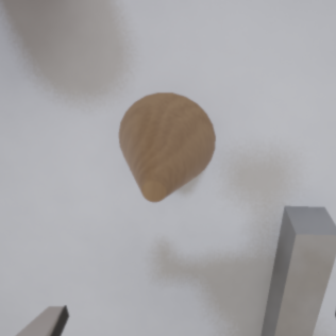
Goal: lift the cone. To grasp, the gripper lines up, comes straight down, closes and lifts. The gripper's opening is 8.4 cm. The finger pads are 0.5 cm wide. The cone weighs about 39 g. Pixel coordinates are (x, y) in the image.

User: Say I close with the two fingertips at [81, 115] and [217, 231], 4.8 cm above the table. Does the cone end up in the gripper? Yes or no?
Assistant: Yes
